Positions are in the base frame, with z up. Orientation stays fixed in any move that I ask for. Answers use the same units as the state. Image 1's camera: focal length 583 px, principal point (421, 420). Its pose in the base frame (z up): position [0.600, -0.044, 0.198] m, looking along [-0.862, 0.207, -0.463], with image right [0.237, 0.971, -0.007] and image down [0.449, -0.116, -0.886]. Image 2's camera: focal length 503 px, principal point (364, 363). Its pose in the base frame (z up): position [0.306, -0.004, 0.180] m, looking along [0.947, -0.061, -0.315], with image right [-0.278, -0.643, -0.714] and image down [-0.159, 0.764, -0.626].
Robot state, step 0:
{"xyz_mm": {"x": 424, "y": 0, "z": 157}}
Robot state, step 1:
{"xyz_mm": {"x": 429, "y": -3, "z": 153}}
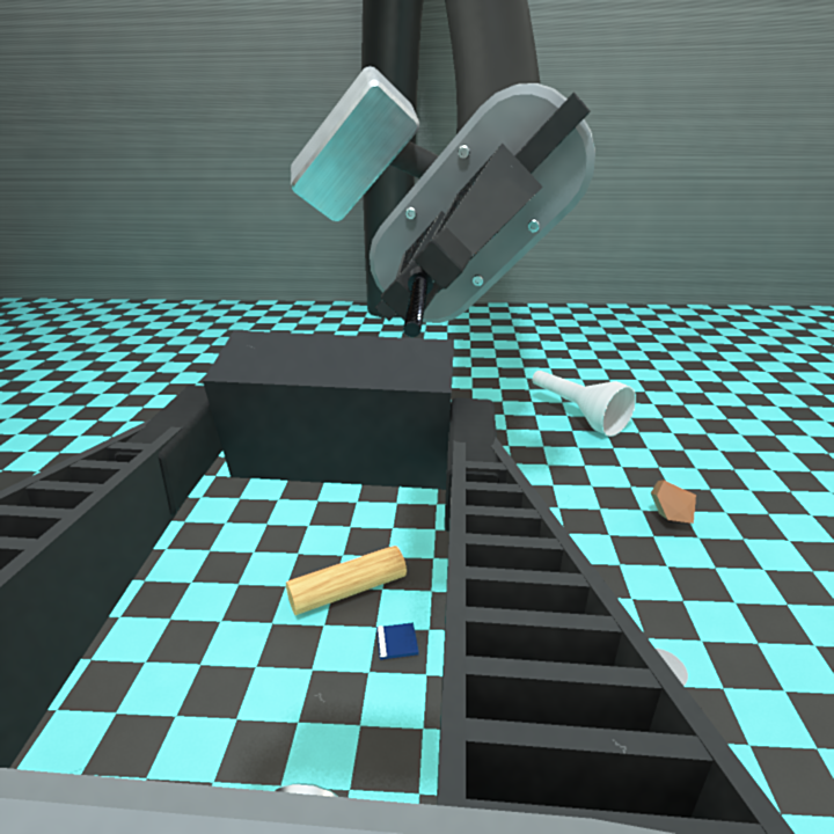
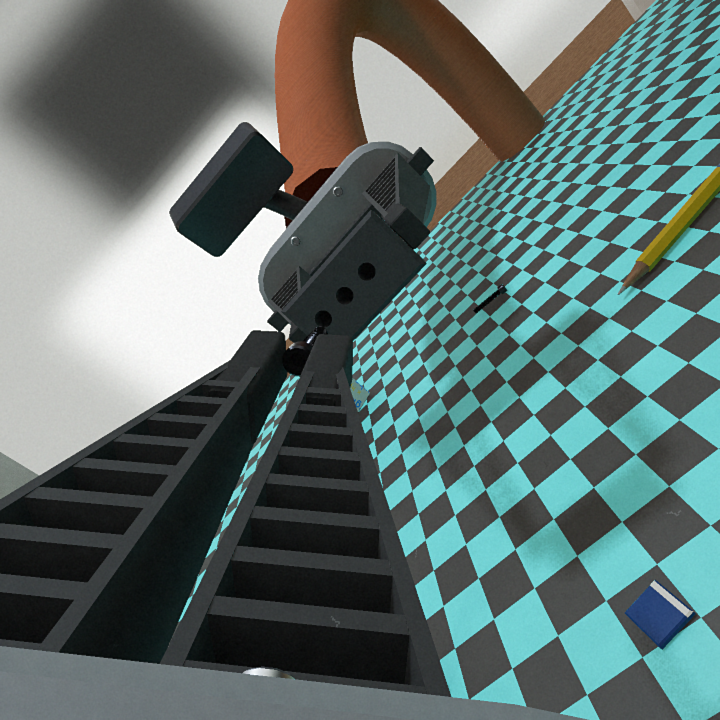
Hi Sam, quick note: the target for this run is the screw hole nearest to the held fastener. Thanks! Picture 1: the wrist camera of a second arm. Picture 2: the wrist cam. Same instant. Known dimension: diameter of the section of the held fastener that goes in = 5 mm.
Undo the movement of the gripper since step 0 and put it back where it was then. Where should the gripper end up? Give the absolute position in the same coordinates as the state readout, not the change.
{"x": 424, "y": 0, "z": 157}
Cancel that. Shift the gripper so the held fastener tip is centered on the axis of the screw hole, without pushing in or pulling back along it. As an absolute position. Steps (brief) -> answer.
Now at {"x": 429, "y": -3, "z": 153}
Move by {"x": 1, "y": 2, "z": 3}
x: 429 + 1 = 430
y: -3 + 2 = -1
z: 153 + 3 = 156
Answer: {"x": 430, "y": -1, "z": 156}
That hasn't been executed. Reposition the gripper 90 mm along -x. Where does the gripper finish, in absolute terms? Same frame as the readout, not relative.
{"x": 339, "y": -3, "z": 153}
